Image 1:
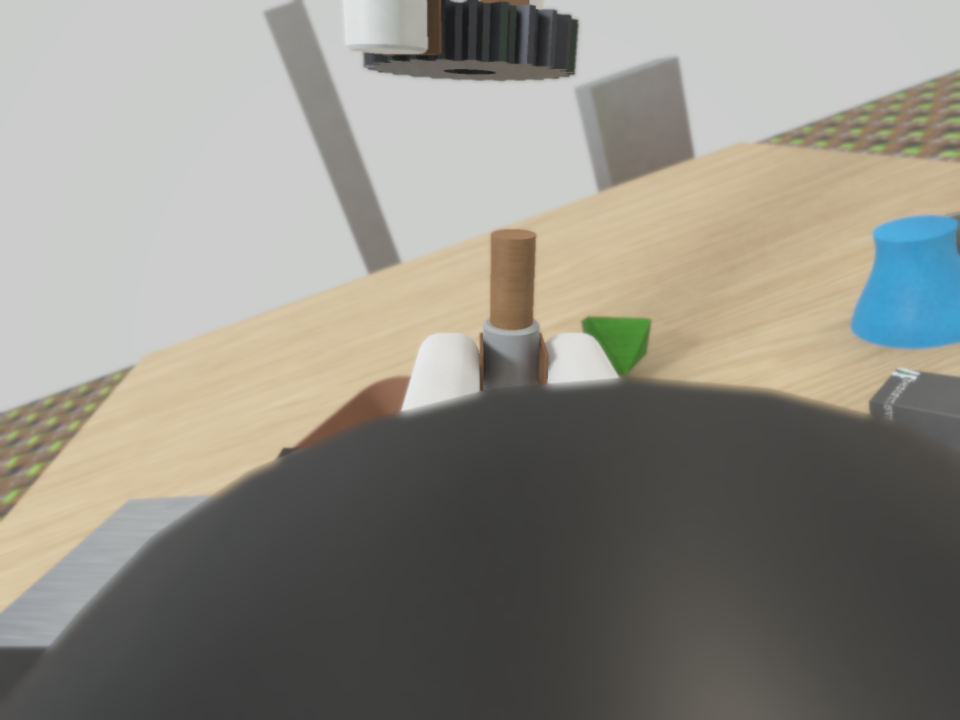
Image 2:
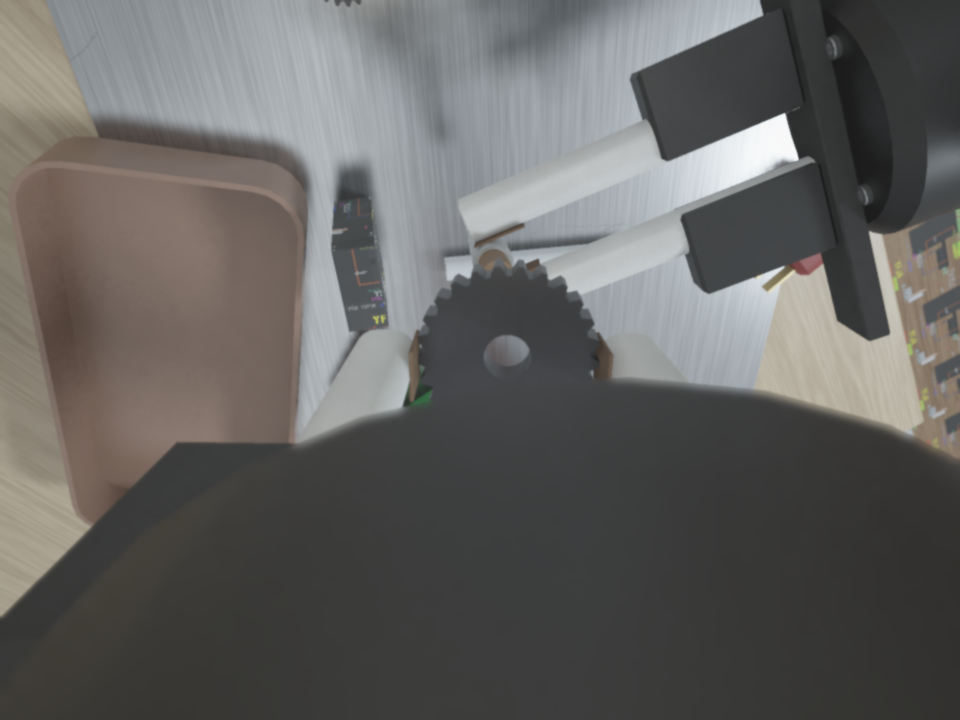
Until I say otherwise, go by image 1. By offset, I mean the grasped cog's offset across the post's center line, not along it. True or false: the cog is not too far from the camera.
False
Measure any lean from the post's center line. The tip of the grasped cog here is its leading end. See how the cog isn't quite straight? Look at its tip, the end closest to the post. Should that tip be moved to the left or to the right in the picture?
Right
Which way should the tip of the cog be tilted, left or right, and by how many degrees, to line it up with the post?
Right, 2 degrees
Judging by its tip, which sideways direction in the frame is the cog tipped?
Left
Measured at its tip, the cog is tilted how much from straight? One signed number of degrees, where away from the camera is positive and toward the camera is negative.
-5°
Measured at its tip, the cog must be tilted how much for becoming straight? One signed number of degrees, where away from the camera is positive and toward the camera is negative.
+5°
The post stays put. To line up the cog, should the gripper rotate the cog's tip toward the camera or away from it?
Rotate the tip 5° away from the camera.
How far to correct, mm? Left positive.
-8 mm
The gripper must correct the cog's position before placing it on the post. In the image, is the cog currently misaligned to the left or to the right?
To the left
